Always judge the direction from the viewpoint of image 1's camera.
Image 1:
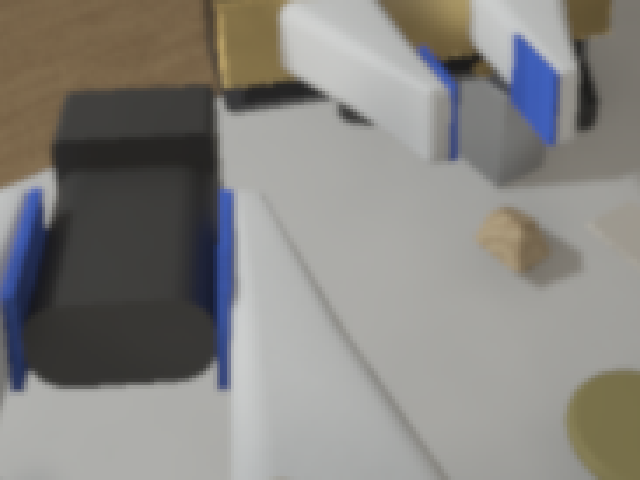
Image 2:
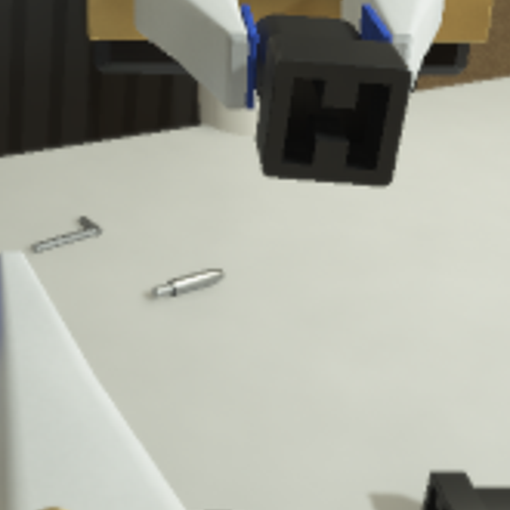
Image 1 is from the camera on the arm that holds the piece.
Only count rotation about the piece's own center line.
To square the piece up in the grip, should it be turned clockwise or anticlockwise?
clockwise
